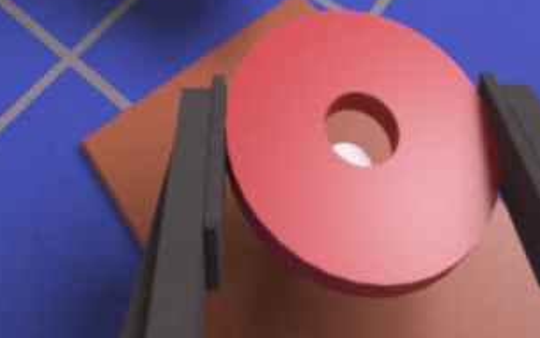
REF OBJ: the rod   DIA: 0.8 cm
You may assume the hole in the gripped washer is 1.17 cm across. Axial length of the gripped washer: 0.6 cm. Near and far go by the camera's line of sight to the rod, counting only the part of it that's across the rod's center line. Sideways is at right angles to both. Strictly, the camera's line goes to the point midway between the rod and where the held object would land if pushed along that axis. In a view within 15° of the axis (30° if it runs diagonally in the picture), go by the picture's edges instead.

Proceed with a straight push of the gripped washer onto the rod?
Not yet. Tilt the gripped washer's upper end 3° left and 4° closer to the camera, pivoting on its lower end. Move the gripped washer 2.7 mm closer to the camera. Then push it straight on.
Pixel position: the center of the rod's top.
(347, 168)
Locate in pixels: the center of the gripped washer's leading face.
(354, 145)
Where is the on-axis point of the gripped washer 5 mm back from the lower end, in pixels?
(360, 131)
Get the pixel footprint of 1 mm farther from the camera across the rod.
6.3
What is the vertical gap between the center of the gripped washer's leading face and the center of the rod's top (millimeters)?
2.6
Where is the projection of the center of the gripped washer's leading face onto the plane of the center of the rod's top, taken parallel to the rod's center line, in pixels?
(352, 152)
